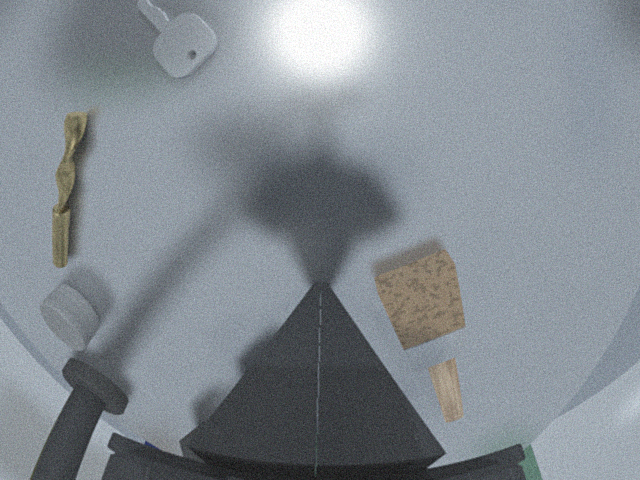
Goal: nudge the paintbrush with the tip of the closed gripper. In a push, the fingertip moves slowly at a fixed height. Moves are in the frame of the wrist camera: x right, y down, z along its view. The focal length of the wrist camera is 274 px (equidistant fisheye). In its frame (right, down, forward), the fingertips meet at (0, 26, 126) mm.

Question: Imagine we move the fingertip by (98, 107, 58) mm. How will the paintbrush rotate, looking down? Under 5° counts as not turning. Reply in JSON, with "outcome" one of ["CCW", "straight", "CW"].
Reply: {"outcome": "straight"}
